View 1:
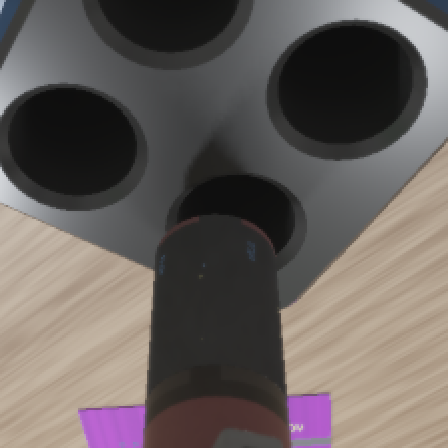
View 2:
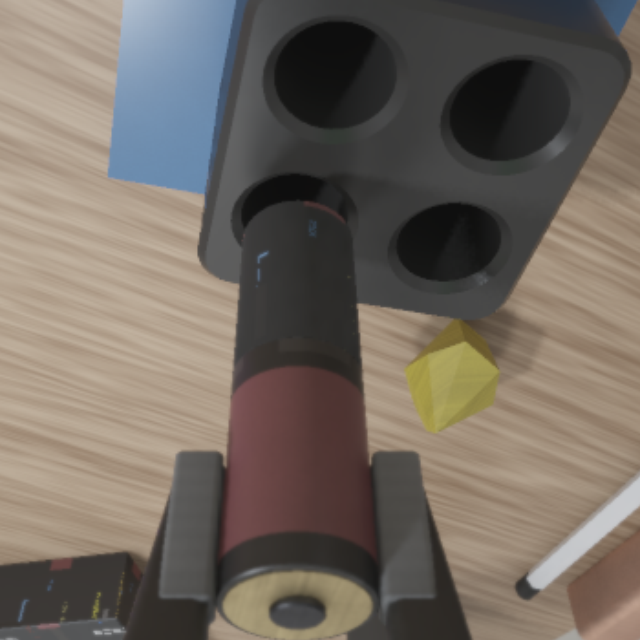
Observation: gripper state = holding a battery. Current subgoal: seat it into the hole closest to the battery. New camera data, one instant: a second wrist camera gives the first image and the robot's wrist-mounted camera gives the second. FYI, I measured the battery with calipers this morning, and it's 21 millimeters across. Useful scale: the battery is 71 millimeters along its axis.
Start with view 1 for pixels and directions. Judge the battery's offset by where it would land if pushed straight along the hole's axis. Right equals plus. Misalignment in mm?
-3.8 mm
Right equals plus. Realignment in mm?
3.8 mm
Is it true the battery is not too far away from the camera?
Yes
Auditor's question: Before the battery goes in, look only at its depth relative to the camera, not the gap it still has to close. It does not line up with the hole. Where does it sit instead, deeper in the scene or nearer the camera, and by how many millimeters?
Nearer the camera, 2.0 mm
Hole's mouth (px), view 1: (236, 229)
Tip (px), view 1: (215, 260)
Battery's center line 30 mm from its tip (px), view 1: (216, 393)
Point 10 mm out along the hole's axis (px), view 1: (237, 265)
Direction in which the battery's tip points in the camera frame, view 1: [0.00, -0.66, 0.75]
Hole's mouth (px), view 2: (294, 223)
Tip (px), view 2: (297, 242)
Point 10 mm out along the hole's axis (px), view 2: (294, 256)
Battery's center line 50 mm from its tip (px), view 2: (297, 470)
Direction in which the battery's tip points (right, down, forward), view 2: [0.00, -0.66, 0.75]
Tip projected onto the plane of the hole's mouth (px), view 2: (297, 206)
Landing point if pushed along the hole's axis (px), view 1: (215, 221)
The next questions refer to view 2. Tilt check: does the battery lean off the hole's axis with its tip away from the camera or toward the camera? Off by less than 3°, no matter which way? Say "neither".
neither
